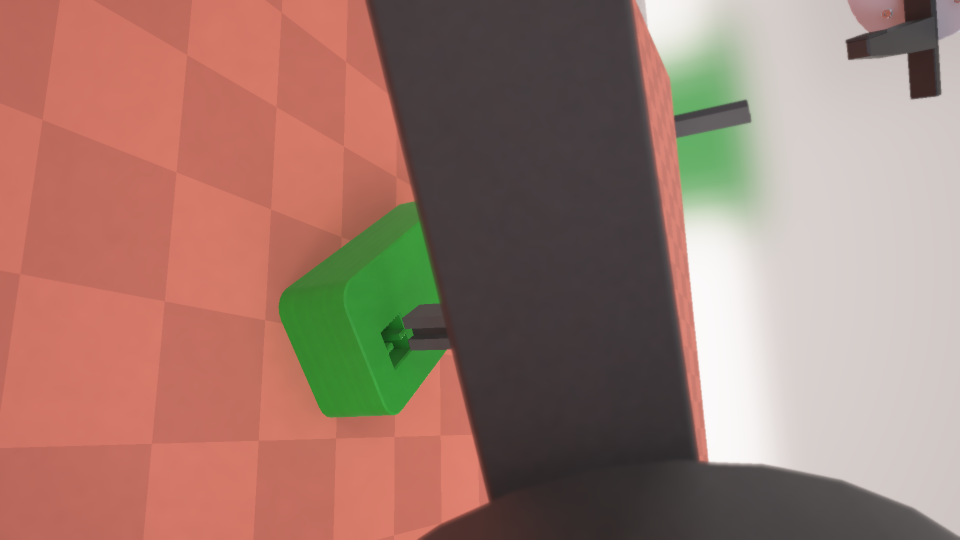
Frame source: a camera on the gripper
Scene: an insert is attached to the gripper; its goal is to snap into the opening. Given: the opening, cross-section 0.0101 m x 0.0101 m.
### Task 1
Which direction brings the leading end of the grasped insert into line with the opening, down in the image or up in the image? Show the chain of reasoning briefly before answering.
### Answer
Tip at (413, 327), opening at (397, 340)
Gap along the axis ≈ 4.8 mm
Pushed straight in, it lands at (397, 328)
Its miss has a component of 11.8 px up in the image
Scale that way ≈ 3.93 px/mm
Offset = 11.8 / 3.93 = 3.0 mm
=> down

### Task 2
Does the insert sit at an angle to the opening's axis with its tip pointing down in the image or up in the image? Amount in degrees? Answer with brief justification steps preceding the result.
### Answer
Tip at (413, 327)
10 mm back along its center line: (448, 325)
If it were straight, that would be at (448, 323)
The difference has a component of 2.1 px down in the image
At about 4.07 px/mm, that's 2.1 / 4.07 = 0.5 mm
Its rear end leans asin(0.5 / 10) = 3° that way, so its tip points up in the image
=> up, 3 deg

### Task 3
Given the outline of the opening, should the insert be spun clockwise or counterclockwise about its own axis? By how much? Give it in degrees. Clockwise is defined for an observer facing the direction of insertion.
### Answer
counterclockwise, 6 deg

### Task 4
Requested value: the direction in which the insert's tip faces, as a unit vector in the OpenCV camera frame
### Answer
[-0.89, 0.08, 0.45]

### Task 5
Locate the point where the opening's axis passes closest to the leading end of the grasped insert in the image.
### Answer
(413, 339)
